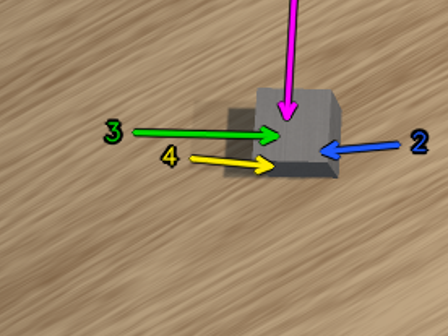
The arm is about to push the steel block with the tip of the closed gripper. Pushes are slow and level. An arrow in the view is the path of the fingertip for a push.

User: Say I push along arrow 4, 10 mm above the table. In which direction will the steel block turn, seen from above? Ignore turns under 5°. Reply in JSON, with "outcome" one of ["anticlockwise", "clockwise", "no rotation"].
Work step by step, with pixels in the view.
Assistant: The push goes from (192, 158) to (270, 166).
In the view, it goes mostly right.
The center of mass is at (299, 134).
The push's line passes below the center of mass.
Pushing right, below the center of mass, turns it counterclockwise.
Answer: {"outcome": "anticlockwise"}
